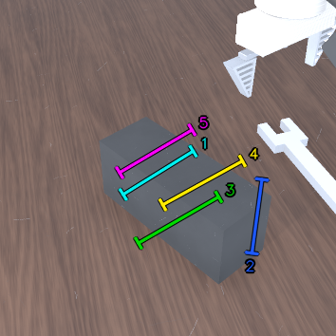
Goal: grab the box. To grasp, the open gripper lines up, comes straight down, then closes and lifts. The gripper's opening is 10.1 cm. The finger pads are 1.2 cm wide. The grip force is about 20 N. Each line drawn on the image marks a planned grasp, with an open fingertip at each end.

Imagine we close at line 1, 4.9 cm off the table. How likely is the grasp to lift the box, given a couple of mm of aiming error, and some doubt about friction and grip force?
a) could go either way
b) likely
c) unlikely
b
